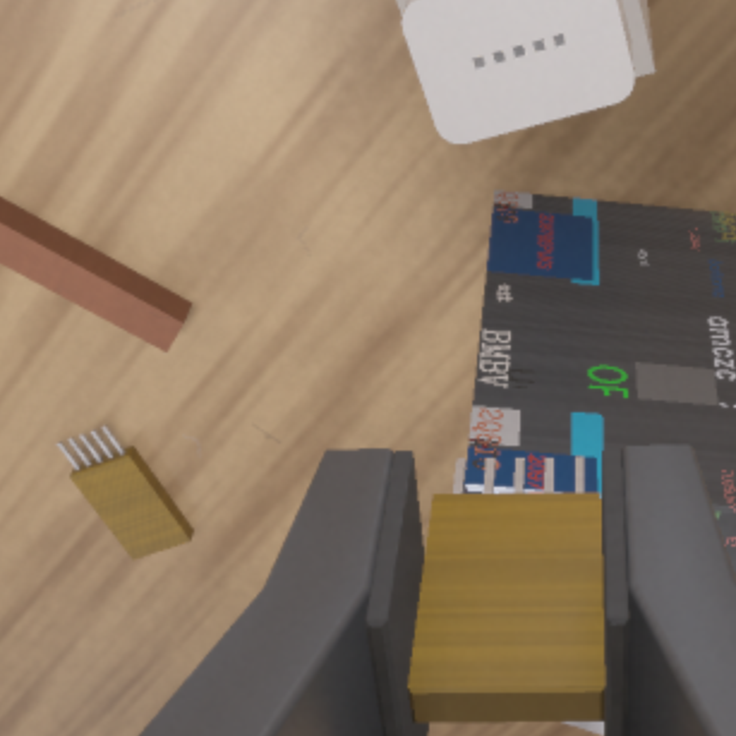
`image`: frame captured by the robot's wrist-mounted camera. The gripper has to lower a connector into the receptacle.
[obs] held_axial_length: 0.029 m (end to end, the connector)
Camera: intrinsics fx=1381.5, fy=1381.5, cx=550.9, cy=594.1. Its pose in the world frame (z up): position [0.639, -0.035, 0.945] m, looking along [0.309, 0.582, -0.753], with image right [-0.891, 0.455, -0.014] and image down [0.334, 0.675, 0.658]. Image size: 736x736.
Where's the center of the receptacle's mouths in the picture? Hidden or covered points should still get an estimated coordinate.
(519, 52)

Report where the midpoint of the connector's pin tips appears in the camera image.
(520, 461)

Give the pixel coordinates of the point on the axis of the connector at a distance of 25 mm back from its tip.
(509, 663)

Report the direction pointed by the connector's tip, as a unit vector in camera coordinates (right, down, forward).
[0.01, -0.66, 0.75]

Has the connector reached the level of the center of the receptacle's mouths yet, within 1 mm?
no

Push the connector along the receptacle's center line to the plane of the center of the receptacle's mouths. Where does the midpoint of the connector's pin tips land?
(538, 124)

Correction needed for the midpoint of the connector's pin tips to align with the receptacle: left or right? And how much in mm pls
left, 3.0 mm

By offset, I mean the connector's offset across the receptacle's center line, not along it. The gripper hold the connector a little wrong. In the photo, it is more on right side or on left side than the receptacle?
Right side

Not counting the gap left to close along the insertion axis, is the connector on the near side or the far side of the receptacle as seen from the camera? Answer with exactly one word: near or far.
far

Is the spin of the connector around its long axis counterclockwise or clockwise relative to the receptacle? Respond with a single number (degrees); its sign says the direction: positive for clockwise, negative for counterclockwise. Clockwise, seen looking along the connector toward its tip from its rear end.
14.2

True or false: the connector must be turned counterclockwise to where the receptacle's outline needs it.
True

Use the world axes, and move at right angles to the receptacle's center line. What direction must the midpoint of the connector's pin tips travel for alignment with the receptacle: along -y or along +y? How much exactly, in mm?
-y, 9.0 mm

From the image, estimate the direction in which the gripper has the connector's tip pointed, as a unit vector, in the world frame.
[0.00, 0.00, -1.00]

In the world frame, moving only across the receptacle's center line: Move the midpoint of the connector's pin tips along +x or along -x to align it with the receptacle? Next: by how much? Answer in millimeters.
-x, 2.1 mm

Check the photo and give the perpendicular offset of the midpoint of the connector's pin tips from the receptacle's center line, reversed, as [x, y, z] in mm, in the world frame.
[-2.1, -9.0, 0.0]
